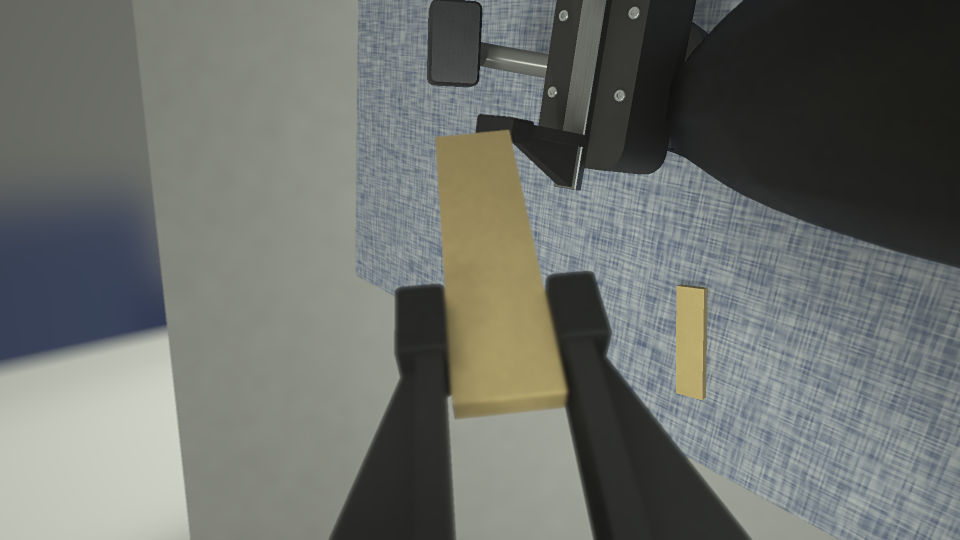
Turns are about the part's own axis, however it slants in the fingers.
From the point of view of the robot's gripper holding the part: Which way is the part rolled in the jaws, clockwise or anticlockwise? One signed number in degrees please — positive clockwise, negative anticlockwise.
-1

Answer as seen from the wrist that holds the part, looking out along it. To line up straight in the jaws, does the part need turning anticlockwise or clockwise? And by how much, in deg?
1° clockwise

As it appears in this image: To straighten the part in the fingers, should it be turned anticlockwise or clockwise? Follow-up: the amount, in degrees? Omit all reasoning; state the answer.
1° clockwise
